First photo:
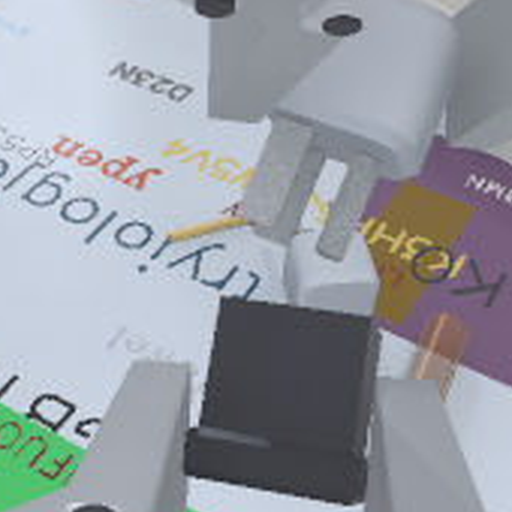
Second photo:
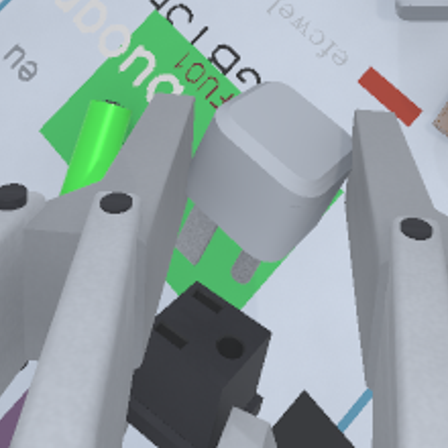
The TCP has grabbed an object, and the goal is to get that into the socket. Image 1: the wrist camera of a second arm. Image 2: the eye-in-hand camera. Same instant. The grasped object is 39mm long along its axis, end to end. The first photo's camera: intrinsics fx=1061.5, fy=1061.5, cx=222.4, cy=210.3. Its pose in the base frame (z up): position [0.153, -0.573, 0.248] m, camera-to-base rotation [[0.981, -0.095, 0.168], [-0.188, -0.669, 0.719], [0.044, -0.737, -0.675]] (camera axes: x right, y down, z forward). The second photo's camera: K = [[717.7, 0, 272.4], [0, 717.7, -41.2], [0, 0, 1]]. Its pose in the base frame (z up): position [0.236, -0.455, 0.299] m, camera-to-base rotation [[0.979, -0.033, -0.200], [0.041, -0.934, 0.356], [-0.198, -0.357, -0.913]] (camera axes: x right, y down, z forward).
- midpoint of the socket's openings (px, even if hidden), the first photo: (304, 316)
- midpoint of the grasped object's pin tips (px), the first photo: (292, 243)
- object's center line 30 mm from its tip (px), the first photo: (365, 70)
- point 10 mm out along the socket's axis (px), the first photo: (315, 249)
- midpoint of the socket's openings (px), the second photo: (208, 330)
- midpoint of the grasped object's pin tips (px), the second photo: (220, 256)
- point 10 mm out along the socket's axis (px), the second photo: (217, 293)
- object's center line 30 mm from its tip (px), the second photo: (274, 160)
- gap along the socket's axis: 0.0119 m
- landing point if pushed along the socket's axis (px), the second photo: (210, 299)
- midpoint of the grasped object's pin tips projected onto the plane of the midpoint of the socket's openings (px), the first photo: (280, 319)
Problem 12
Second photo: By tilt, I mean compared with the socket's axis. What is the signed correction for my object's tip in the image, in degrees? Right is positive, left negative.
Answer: 12.0°
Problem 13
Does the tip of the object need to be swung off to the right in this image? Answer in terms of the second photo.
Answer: Yes.
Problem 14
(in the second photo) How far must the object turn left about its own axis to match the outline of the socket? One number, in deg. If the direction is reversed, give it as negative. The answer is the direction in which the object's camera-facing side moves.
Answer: -0.4
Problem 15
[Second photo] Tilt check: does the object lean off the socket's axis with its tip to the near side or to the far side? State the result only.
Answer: far side
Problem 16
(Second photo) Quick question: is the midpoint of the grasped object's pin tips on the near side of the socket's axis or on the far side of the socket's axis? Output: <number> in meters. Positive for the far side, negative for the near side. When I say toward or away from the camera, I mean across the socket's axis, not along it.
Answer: 0.0086
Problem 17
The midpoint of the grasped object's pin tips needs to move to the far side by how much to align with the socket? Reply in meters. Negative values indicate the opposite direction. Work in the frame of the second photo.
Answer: -0.0086
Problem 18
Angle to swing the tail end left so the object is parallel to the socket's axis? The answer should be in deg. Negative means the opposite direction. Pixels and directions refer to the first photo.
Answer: 13.5
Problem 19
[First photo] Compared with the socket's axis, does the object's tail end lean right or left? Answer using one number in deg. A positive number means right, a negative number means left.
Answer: 13.5
